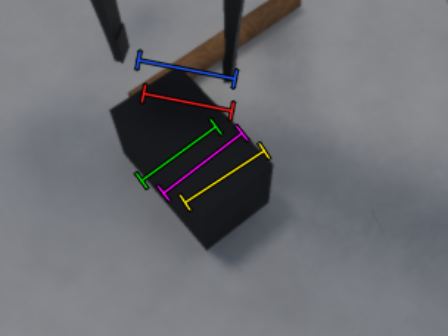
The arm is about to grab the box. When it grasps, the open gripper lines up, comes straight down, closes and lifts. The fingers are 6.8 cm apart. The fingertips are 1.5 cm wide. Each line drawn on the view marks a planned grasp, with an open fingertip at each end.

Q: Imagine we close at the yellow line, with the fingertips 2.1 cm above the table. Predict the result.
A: A finger hits the box on the way in.
